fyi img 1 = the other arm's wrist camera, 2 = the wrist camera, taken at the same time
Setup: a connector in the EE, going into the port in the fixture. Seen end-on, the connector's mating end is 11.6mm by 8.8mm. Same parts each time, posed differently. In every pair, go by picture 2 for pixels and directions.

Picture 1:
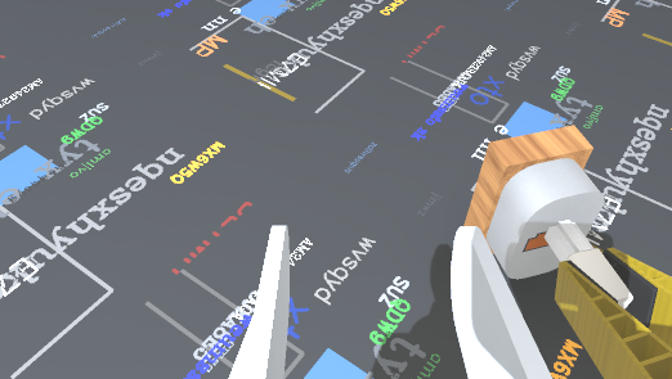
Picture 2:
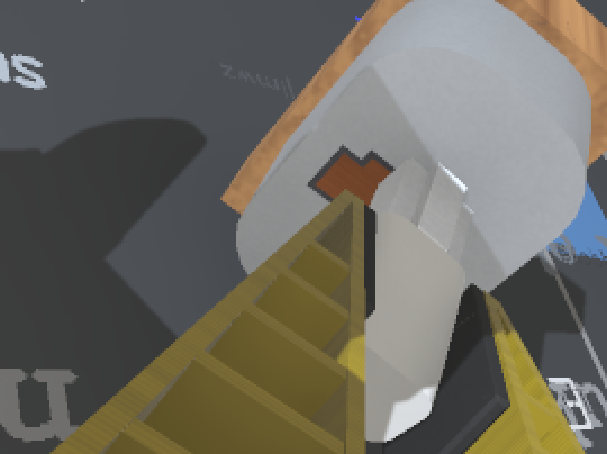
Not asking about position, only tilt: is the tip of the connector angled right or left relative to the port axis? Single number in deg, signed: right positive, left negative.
0
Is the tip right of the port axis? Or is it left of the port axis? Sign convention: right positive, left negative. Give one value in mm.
+8
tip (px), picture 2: (426, 196)
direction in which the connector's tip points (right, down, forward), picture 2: [0.23, -0.58, 0.78]

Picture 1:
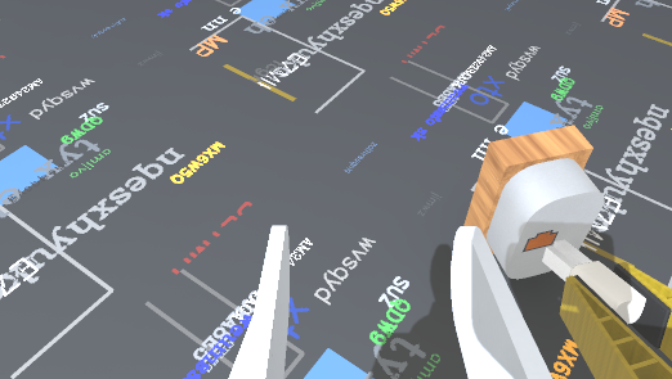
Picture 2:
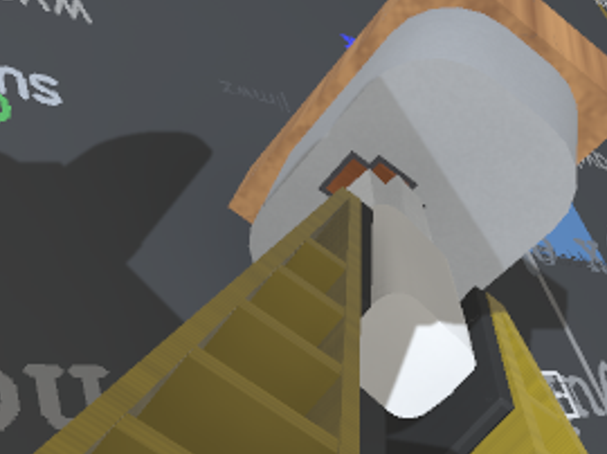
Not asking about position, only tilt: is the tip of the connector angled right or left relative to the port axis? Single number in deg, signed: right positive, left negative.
-11
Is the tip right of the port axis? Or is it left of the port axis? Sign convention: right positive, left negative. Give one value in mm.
+2
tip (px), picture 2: (379, 211)
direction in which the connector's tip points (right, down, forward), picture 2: [-0.06, -0.43, 0.90]

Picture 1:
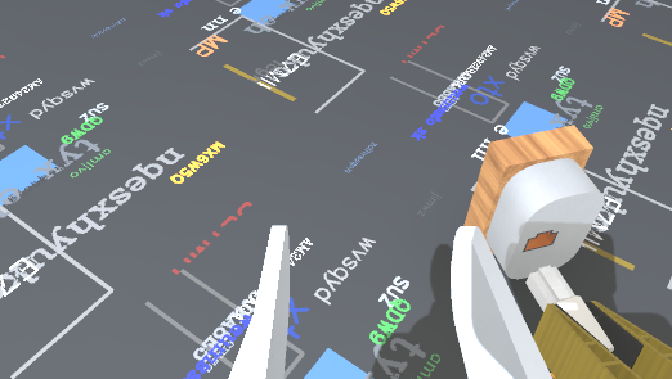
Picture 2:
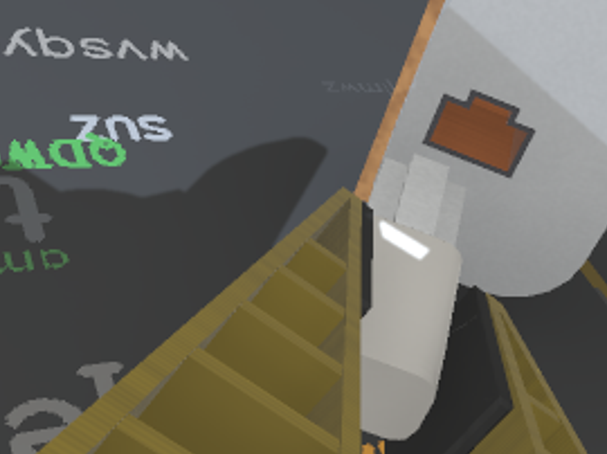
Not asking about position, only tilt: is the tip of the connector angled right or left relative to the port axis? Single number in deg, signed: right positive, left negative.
-1
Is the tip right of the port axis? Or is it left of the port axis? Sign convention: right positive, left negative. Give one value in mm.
-6
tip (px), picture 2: (418, 189)
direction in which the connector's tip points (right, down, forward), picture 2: [0.19, -0.61, 0.77]

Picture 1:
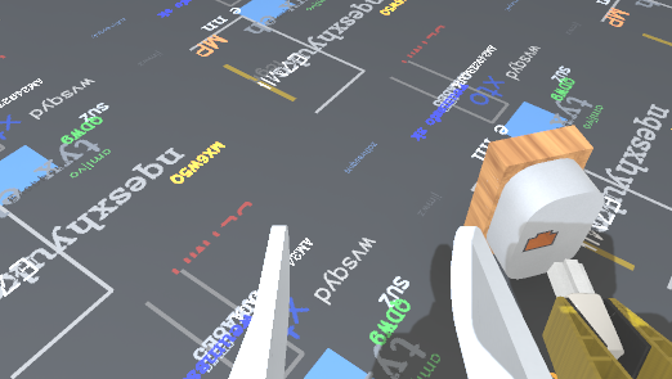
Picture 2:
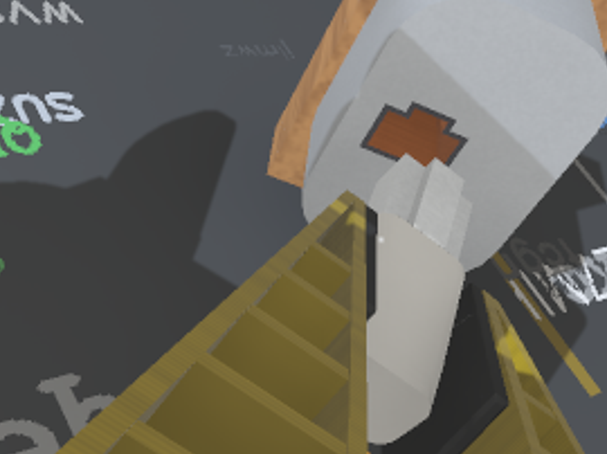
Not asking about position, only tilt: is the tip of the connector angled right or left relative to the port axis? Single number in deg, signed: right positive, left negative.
+11
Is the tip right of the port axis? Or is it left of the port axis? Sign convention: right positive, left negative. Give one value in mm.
+2
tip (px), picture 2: (425, 191)
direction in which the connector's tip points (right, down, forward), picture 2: [0.22, -0.61, 0.76]

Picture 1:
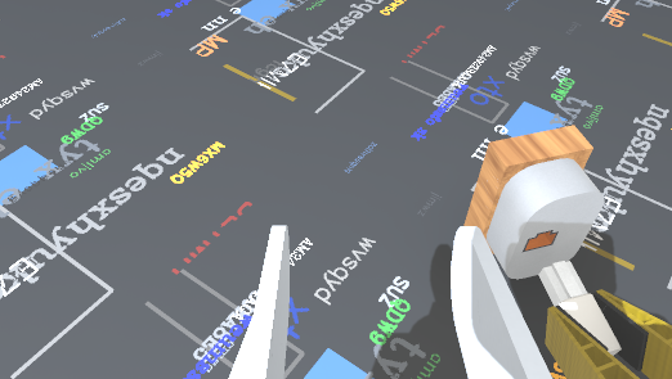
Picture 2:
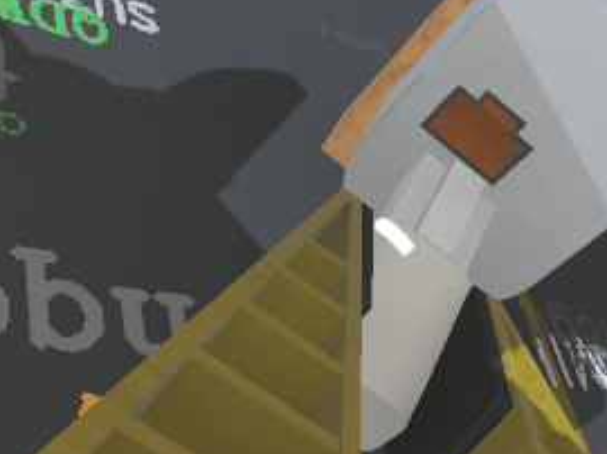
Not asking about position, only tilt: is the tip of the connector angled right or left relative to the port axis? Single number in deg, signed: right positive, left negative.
+4
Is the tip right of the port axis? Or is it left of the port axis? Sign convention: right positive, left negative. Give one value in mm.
-1
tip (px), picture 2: (449, 191)
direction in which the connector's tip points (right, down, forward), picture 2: [0.37, -0.64, 0.68]
